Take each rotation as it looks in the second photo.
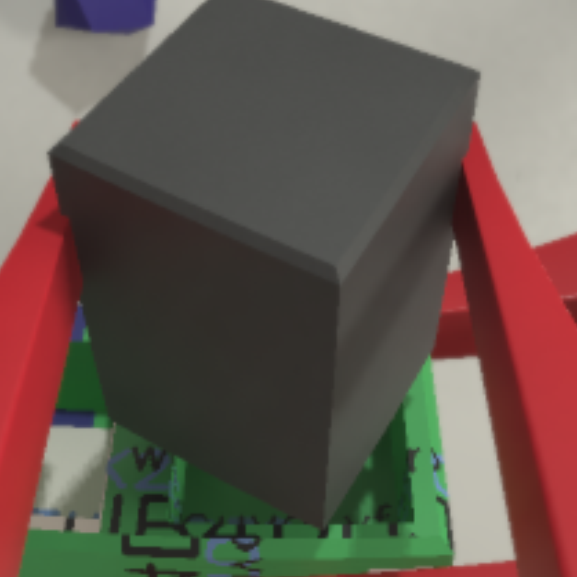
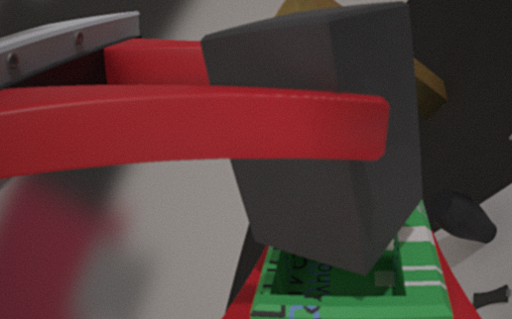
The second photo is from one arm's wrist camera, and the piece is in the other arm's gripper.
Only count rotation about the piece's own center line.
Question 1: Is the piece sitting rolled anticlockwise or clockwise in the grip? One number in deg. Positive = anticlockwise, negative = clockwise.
-30
